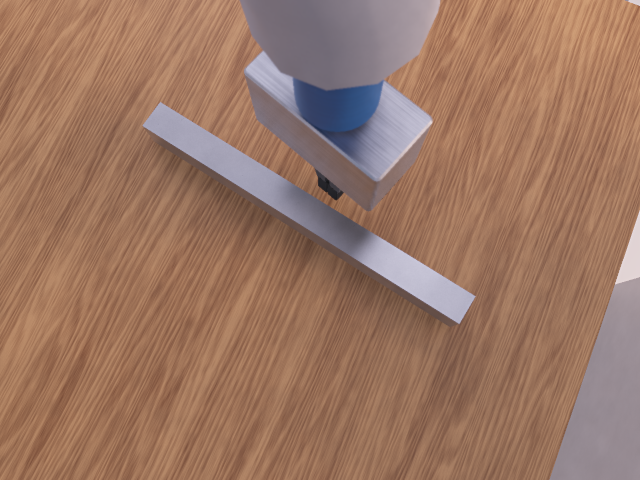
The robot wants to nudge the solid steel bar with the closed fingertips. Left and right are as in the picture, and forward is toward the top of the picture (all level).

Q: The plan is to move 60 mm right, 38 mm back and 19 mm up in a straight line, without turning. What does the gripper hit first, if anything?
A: Nothing
